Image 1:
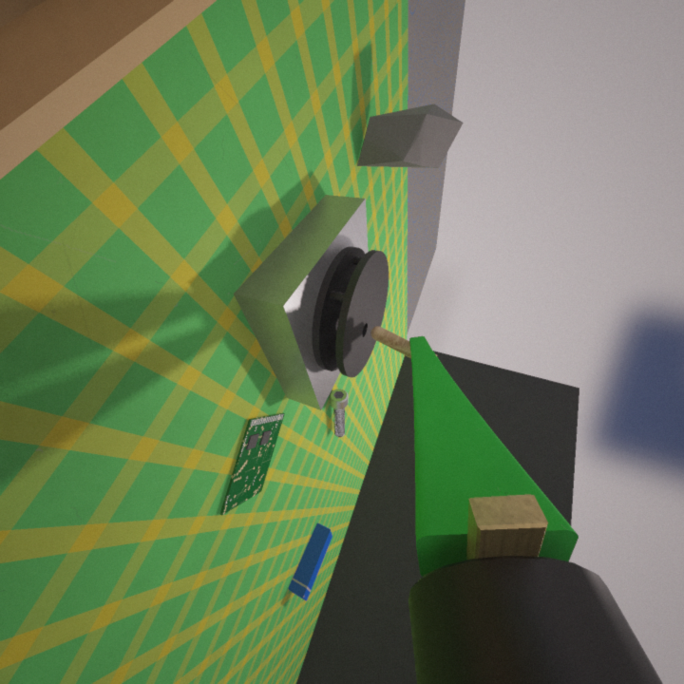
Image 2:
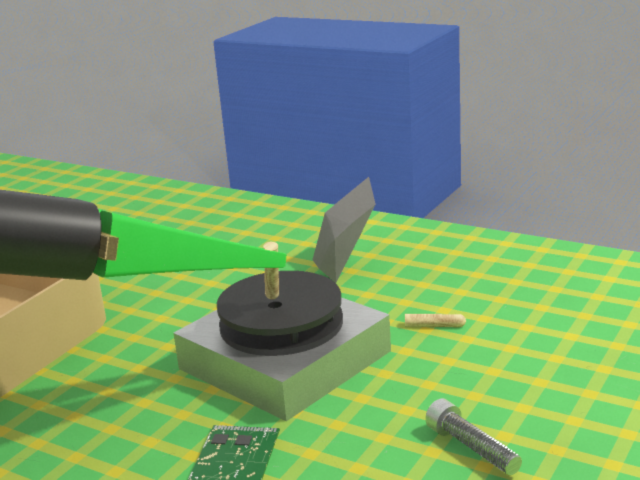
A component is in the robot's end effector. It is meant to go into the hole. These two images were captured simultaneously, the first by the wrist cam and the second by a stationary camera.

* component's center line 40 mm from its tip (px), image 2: (270,247)
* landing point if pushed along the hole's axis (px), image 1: (364,328)
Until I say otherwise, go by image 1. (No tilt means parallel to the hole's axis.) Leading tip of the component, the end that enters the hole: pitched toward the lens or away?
Toward the lens
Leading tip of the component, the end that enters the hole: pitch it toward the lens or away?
Away
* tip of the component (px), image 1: (371,330)
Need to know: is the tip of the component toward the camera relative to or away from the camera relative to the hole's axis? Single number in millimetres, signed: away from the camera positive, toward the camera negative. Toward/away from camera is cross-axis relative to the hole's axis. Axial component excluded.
-1
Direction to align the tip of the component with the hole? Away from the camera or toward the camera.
away
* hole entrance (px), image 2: (275,304)
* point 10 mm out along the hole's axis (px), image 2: (273,290)
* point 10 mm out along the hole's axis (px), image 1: (380,333)
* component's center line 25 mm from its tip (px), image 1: (408,348)
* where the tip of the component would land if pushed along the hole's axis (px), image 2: (272,304)
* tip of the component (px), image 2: (272,297)
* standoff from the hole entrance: 5 mm
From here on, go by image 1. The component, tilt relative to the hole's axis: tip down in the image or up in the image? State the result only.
up
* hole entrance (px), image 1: (364,330)
